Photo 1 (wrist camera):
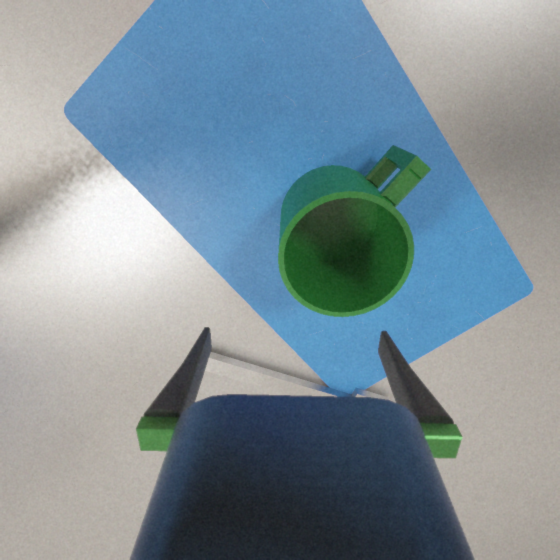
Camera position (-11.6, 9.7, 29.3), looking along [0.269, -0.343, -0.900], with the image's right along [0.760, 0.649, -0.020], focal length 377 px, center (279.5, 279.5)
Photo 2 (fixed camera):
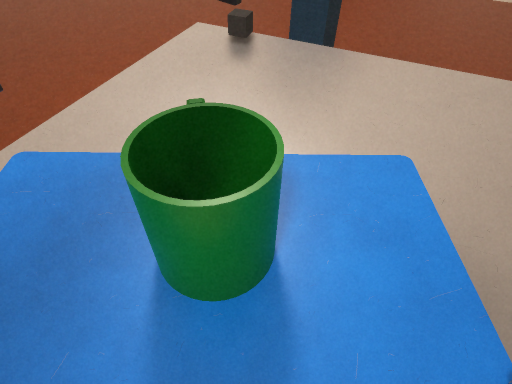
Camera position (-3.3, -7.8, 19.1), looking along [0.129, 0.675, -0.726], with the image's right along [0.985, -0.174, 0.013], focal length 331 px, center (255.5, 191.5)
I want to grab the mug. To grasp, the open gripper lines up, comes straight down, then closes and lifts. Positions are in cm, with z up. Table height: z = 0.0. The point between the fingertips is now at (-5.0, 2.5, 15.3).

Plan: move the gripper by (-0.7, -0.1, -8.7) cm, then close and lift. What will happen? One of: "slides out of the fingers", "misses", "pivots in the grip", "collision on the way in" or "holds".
holds

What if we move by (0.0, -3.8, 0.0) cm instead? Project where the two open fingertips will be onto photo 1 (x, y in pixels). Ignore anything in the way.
(165, 386) and (321, 390)

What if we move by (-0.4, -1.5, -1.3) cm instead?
(192, 337) and (345, 341)

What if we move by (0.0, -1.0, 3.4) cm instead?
(178, 406) and (378, 411)

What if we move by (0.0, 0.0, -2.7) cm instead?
(220, 307) and (367, 310)

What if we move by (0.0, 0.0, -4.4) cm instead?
(225, 292) and (362, 295)

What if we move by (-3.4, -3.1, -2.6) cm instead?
(132, 310) and (278, 313)

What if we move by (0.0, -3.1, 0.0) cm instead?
(173, 378) and (331, 381)

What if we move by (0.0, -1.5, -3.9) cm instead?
(208, 313) and (344, 316)
